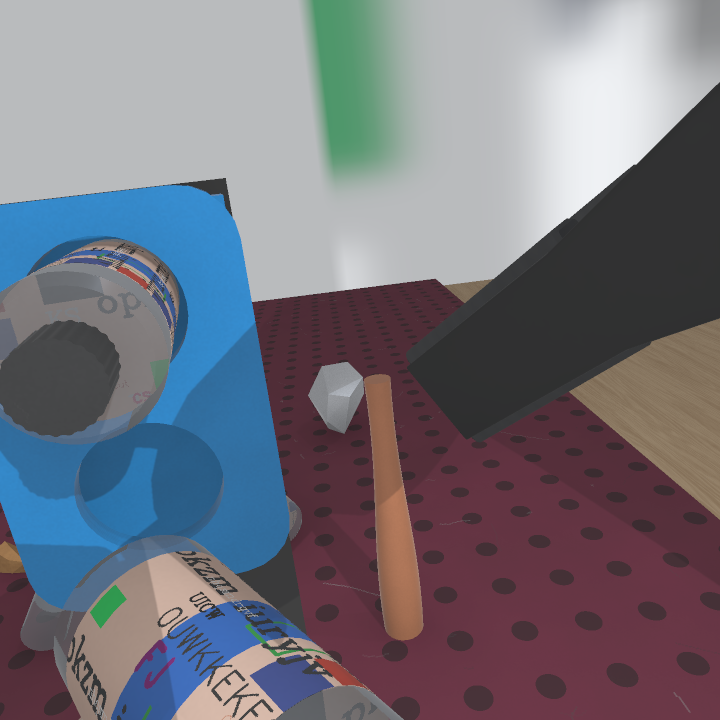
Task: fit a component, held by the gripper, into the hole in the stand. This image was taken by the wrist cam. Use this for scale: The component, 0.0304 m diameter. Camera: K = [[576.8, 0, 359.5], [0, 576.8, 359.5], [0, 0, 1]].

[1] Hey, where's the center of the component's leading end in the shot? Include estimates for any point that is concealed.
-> (141, 610)
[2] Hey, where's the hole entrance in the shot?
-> (151, 488)
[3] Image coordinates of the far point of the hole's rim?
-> (142, 549)
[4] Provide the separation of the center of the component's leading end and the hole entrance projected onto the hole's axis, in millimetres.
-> 43.1
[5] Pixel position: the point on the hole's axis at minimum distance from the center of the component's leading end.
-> (133, 602)
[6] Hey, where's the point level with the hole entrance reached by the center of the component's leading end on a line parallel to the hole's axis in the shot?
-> (156, 494)
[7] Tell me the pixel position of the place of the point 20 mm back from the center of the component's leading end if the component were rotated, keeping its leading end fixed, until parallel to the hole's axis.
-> (128, 699)
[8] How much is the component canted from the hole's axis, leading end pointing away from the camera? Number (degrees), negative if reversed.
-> +10.1
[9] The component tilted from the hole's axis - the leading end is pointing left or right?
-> left
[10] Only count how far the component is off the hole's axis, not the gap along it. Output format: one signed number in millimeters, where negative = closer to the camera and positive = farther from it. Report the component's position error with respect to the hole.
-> 1.6
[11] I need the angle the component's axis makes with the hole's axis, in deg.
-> 26.6
